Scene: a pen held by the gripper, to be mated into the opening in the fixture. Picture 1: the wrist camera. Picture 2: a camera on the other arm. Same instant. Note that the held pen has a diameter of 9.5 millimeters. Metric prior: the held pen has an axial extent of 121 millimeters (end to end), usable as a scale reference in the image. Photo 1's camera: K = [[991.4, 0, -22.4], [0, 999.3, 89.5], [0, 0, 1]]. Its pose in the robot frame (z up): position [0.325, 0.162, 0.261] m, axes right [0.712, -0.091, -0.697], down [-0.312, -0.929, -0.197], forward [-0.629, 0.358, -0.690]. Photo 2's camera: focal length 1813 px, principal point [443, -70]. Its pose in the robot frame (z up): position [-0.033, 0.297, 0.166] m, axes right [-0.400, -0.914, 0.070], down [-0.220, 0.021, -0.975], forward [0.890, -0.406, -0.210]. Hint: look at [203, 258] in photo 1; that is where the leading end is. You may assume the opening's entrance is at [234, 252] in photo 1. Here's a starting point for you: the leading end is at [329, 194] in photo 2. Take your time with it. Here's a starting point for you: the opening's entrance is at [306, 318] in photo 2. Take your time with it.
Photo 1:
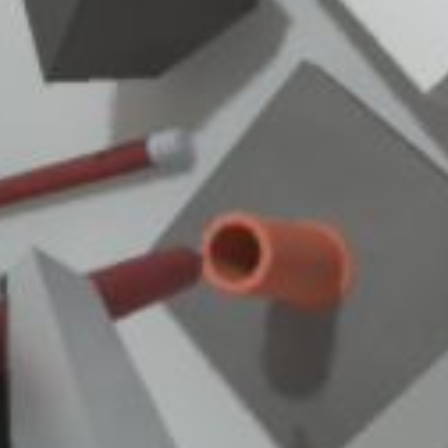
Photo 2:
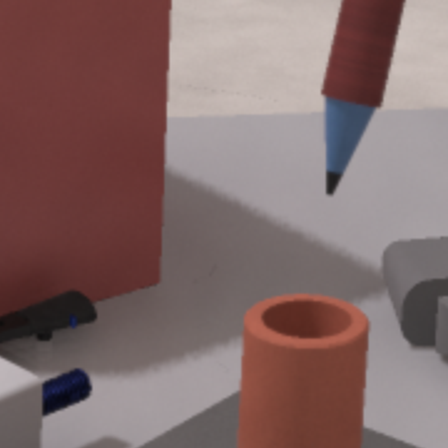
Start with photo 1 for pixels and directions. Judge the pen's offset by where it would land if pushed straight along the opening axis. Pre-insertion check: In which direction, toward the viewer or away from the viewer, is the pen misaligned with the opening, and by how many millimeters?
Toward the viewer, 4 mm
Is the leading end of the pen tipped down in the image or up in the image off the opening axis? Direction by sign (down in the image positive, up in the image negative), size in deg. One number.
-10
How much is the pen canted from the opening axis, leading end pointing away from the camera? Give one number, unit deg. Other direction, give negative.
14
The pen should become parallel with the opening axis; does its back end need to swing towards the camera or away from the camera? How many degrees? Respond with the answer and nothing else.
Away, 14°
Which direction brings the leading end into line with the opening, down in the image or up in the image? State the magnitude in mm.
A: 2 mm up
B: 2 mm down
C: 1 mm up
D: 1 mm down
A
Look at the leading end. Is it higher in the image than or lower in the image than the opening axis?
Lower
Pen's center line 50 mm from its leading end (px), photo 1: [109, 293]
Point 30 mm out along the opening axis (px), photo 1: [162, 240]
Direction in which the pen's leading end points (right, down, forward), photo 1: [0.53, 0.02, 0.85]
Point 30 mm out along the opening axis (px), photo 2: [317, 131]
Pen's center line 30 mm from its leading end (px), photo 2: [373, 3]
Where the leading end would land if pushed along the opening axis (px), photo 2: [322, 309]
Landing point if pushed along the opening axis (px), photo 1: [246, 264]
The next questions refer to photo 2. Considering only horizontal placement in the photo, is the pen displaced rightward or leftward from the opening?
It's displaced rightward.
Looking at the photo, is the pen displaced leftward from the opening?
No
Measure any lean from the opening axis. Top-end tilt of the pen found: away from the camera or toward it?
The top end is tilted 14° away from the camera.
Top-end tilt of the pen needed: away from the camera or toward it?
The top end needs tilting 14° toward the camera.
